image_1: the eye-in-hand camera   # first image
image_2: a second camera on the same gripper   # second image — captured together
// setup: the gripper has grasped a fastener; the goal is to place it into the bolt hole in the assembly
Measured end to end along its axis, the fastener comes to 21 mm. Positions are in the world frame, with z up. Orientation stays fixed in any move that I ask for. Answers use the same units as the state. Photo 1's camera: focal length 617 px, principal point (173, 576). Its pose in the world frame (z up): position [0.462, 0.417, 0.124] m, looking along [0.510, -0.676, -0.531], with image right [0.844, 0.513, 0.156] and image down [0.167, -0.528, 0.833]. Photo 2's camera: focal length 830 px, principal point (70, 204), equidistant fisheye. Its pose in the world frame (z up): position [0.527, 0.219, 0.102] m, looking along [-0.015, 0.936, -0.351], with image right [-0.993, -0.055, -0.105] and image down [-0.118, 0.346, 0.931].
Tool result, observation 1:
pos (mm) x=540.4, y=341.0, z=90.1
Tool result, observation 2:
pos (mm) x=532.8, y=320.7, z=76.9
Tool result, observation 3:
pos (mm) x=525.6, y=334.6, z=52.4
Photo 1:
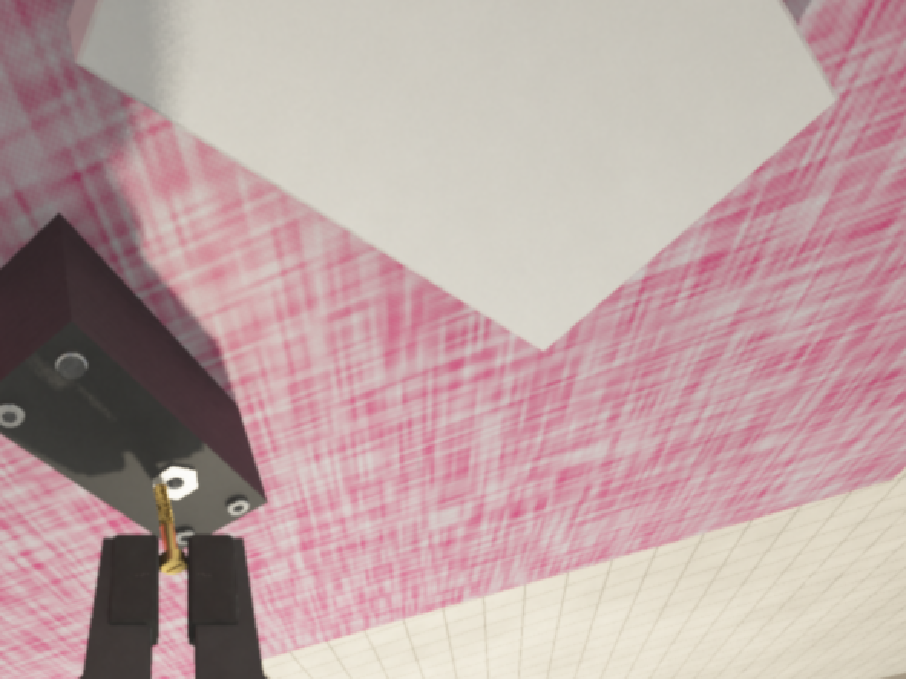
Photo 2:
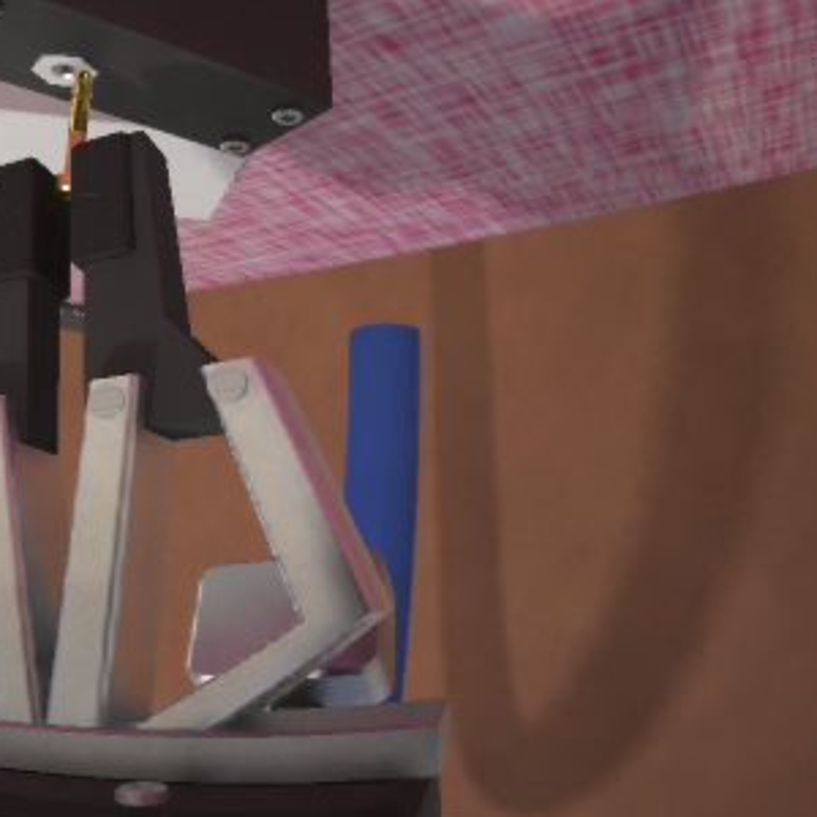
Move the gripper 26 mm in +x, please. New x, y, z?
x=551.6, y=334.6, z=52.4
